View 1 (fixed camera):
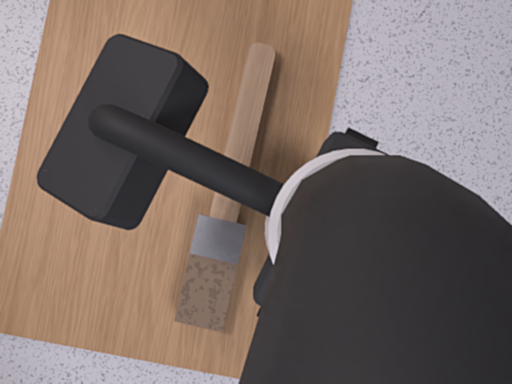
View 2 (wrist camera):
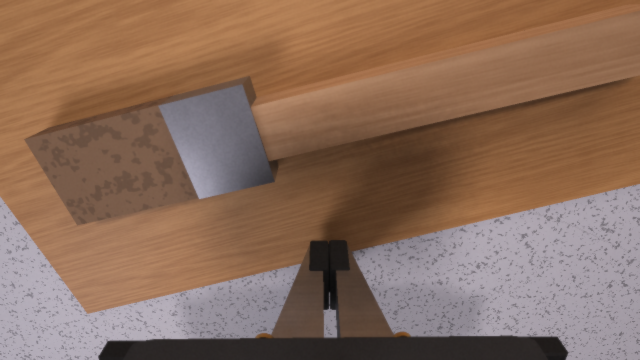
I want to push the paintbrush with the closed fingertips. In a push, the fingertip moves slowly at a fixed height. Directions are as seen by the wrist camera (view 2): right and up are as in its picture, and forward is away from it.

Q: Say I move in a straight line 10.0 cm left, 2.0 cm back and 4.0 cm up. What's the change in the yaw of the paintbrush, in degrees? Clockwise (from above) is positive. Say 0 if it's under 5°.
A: 15
